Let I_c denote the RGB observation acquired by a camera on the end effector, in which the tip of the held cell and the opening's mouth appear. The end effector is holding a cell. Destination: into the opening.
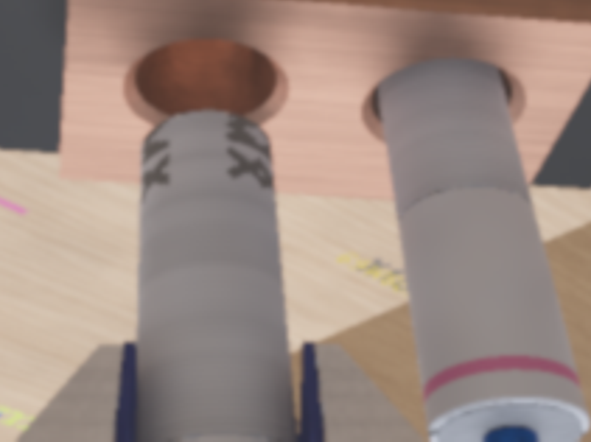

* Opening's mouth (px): (205, 90)
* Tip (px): (205, 146)
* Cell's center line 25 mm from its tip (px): (214, 398)
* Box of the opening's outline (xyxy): [133, 46, 278, 131]
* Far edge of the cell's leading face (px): (205, 181)
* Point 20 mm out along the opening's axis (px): (204, 266)
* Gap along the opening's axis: 6 mm
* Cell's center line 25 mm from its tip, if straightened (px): (204, 398)
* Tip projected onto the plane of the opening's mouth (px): (206, 96)
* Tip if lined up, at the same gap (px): (205, 141)

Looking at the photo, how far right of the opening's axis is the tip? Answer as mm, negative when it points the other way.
0

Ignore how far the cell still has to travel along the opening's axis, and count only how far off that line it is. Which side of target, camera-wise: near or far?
Far.
